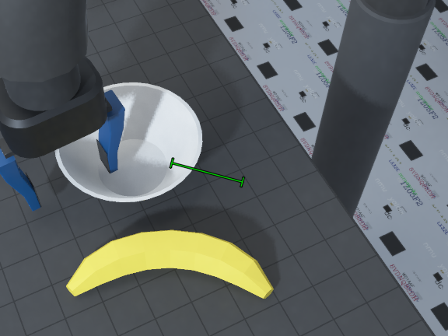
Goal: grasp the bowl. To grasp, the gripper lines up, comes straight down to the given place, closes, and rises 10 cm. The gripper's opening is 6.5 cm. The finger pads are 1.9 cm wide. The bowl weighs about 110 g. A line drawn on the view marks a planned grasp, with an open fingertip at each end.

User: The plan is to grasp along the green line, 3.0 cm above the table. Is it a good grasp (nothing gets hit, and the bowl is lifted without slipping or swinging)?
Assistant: No.
